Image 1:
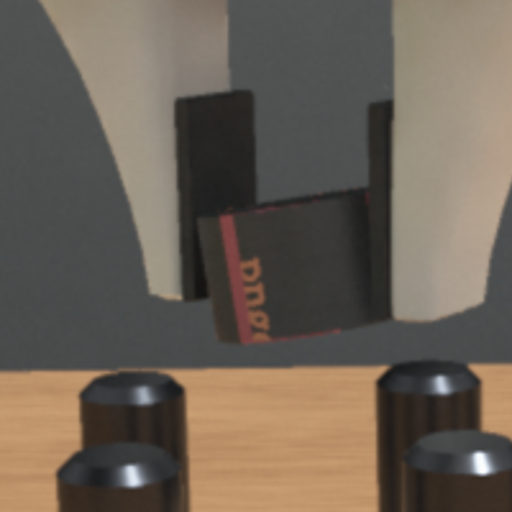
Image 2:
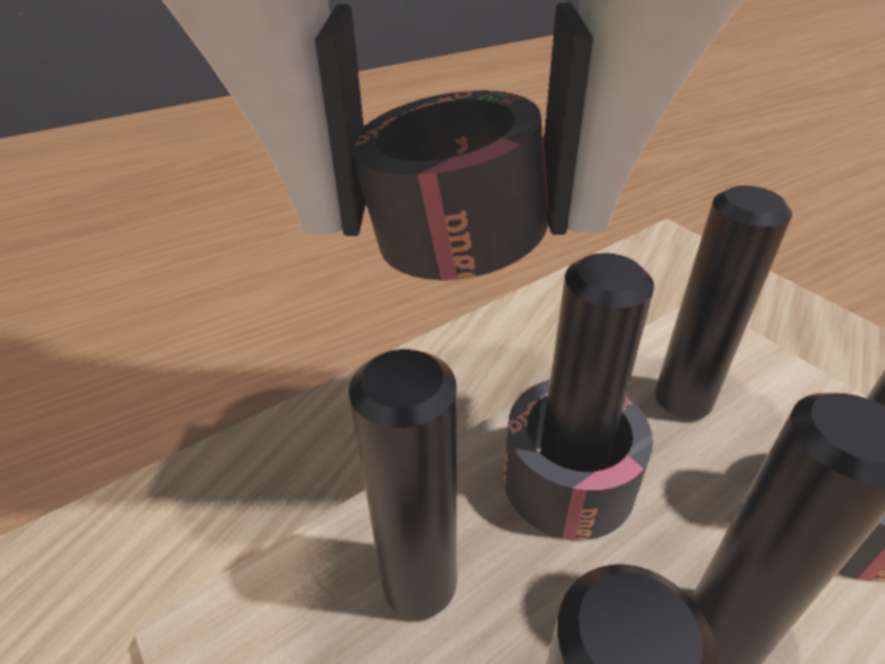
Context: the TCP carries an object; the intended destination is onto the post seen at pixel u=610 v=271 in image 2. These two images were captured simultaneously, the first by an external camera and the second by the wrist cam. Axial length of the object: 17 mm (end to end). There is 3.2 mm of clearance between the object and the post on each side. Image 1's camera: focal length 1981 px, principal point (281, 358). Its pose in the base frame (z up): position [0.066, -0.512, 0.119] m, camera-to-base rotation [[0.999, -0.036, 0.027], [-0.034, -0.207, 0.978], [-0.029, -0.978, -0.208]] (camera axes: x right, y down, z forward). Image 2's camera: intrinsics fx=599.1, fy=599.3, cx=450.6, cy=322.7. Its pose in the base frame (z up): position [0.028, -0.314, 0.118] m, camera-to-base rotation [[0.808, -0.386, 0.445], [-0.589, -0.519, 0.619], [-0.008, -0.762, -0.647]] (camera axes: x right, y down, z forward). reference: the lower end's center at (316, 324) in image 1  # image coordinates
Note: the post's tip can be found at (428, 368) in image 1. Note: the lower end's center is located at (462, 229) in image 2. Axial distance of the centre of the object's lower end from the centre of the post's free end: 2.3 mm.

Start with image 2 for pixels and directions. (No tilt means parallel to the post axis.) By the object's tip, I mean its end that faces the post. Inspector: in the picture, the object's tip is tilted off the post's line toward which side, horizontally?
Right
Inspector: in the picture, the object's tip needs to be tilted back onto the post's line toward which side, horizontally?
Left
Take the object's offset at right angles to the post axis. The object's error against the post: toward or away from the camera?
Away
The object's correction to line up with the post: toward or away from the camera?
Toward
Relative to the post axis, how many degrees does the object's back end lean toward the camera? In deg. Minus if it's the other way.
1.7
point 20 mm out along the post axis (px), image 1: (425, 211)
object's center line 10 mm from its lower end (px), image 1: (304, 251)
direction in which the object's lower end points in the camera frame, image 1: [0.16, 0.98, 0.12]
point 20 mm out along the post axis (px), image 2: (636, 144)
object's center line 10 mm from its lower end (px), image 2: (452, 172)
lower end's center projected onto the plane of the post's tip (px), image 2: (462, 241)
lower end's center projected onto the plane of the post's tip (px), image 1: (317, 340)
